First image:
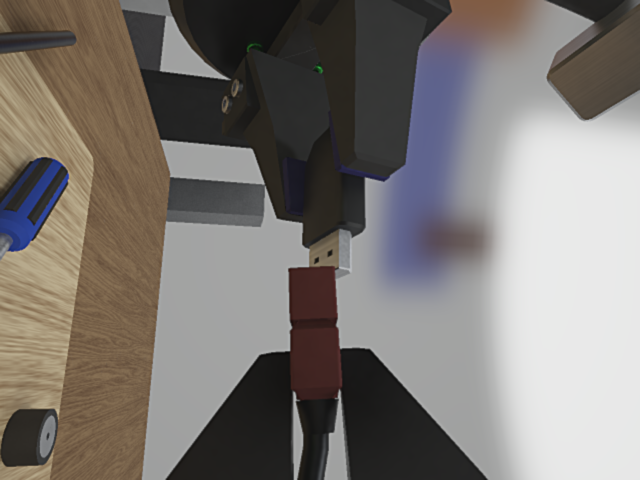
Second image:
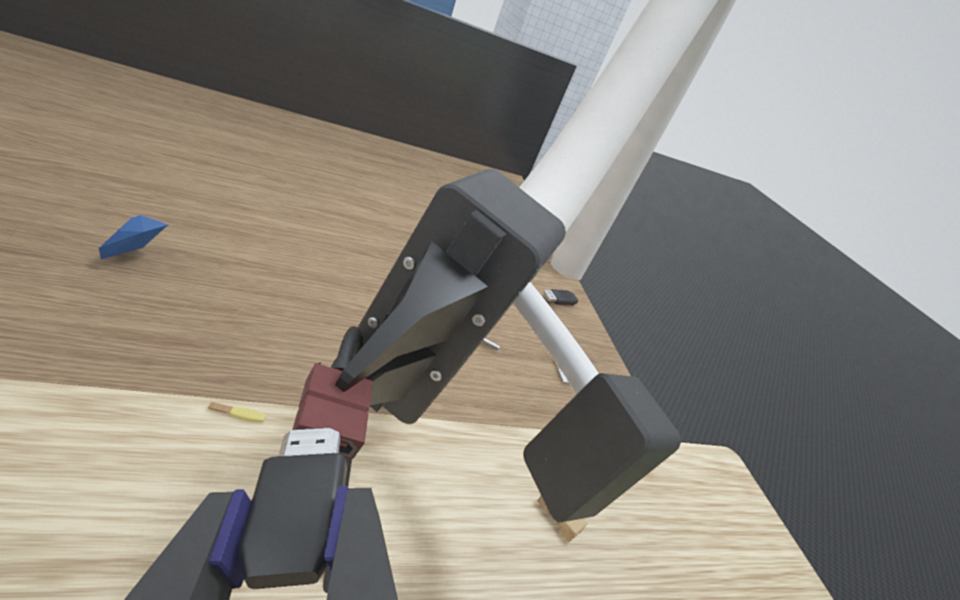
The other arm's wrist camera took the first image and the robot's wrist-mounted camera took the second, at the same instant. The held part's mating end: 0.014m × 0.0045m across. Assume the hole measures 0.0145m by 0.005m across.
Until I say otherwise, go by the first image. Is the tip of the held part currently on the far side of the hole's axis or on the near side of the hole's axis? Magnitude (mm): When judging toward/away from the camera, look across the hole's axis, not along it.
5.5 mm to the far side

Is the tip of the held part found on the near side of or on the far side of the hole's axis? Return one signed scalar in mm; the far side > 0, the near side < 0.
5.5

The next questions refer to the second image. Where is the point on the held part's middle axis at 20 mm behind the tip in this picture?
(297, 504)

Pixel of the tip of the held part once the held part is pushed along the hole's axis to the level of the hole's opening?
(313, 428)

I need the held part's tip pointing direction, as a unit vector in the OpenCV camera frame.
[-0.11, -0.58, 0.81]

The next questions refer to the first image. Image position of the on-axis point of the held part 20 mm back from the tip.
(332, 195)

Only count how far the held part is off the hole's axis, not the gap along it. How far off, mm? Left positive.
-4.2 mm

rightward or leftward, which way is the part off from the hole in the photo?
rightward

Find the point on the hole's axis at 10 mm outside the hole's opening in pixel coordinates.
(310, 235)

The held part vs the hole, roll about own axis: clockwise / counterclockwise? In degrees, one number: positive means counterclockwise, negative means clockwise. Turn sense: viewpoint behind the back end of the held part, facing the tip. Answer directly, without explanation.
28

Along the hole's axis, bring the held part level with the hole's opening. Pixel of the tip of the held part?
(331, 285)

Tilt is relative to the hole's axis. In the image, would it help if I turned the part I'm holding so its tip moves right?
Yes

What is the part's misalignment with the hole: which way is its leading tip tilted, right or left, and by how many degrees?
Left, 4 degrees

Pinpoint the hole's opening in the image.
(312, 279)

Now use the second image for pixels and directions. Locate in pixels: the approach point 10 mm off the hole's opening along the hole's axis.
(320, 475)

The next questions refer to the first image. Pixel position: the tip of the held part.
(331, 276)

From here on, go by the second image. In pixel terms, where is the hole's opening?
(327, 442)

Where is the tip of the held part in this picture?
(311, 434)

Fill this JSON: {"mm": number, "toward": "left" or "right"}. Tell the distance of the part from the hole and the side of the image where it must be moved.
{"mm": 4.3, "toward": "right"}

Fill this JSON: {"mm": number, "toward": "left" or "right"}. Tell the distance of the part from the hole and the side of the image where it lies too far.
{"mm": 4.3, "toward": "left"}

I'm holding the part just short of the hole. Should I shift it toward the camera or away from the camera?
I should shift it away from the camera.

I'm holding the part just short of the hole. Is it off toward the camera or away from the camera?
It's off toward the camera.
